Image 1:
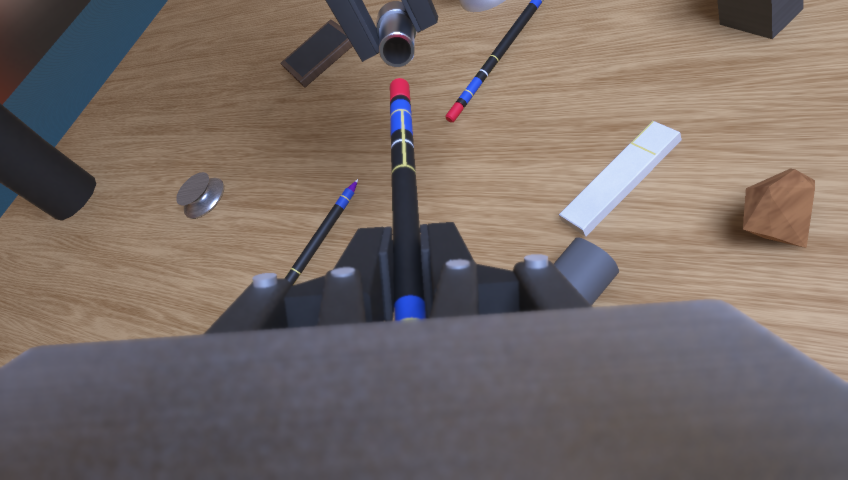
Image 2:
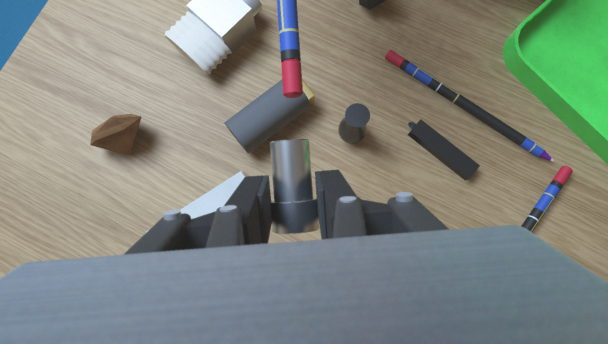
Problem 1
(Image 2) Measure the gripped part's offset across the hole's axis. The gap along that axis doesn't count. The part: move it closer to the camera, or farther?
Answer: Closer
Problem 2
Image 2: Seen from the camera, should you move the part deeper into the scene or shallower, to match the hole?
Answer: Shallower
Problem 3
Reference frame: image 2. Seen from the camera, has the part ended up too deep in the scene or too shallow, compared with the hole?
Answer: Too deep
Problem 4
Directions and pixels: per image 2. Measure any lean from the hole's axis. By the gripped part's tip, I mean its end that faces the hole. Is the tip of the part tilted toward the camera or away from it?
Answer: toward
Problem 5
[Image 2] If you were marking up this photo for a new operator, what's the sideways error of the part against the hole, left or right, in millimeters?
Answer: Right, 2.9 mm
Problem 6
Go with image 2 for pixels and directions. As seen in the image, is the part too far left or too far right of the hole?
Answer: Too far right
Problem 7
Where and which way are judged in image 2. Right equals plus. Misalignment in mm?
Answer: 2.9 mm
